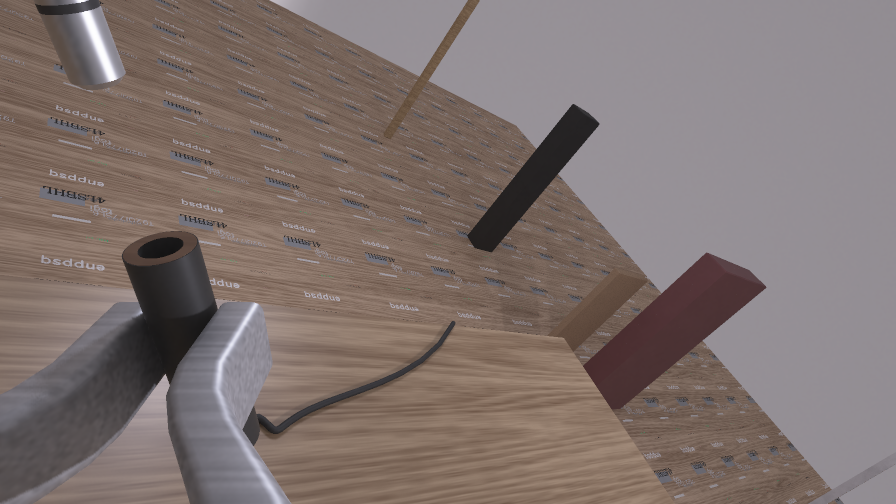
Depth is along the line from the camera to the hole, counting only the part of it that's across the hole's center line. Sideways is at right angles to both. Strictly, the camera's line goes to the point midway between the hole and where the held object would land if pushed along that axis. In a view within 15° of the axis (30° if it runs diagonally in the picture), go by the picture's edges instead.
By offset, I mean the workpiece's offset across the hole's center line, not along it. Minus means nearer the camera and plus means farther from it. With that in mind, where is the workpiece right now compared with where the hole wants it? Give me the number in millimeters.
-1.6 mm

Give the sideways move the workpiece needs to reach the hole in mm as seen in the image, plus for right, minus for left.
+0.6 mm

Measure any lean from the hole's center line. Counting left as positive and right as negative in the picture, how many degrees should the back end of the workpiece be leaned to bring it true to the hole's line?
-3.5°

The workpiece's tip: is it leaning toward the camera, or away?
away

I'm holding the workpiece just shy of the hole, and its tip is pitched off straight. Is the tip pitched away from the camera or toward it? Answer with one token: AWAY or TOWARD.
AWAY
